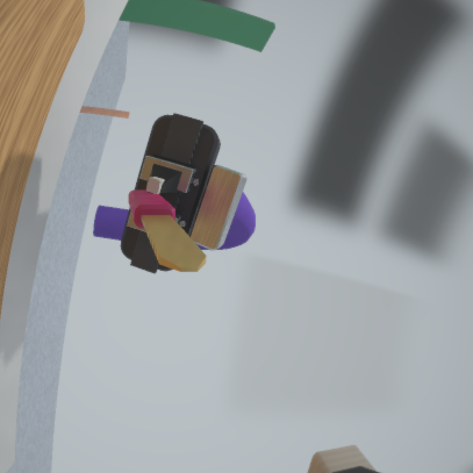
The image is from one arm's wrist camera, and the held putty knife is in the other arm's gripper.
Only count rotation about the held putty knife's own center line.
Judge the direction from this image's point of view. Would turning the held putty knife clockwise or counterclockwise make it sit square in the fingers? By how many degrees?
Clockwise, 14°

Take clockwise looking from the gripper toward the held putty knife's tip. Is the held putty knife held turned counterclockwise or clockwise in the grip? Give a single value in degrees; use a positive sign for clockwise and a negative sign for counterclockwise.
14

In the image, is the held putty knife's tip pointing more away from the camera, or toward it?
Toward

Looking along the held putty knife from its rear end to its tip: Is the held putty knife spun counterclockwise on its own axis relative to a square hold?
No
